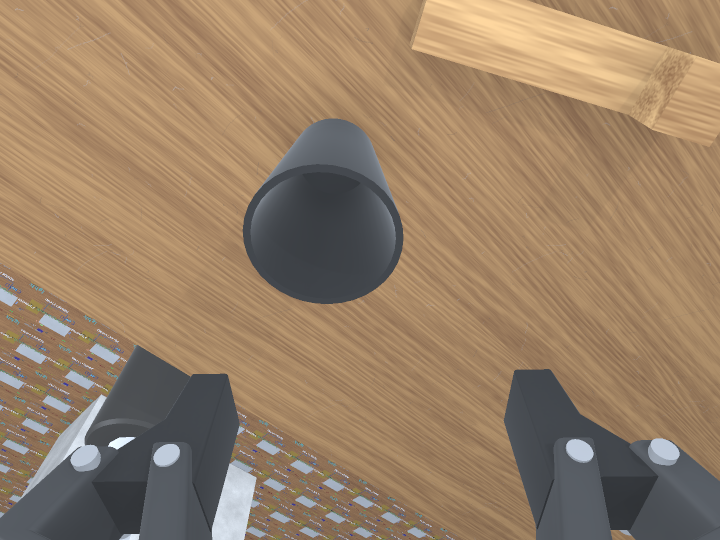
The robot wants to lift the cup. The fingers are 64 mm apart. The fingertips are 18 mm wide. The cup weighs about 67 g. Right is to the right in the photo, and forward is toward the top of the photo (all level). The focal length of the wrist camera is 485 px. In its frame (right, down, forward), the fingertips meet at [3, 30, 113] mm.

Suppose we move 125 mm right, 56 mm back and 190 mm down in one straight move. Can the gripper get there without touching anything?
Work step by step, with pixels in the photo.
Path of the gripper's tip: [370, 398] to [566, 224]
Height above the table: 217 mm to 27 mm
Nothing is in the way.
Answer: Yes

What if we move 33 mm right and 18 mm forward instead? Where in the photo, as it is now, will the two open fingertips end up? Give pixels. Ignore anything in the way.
[377, 344] and [680, 339]

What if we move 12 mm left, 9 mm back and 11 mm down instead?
[201, 391] and [444, 388]

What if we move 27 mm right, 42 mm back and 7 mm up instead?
[348, 527] and [588, 525]

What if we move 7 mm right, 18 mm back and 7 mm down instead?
[276, 426] and [516, 423]

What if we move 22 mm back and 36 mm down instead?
[269, 358] and [469, 356]

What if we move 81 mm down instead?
[282, 231] and [453, 228]

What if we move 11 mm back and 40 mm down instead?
[267, 325] and [470, 322]
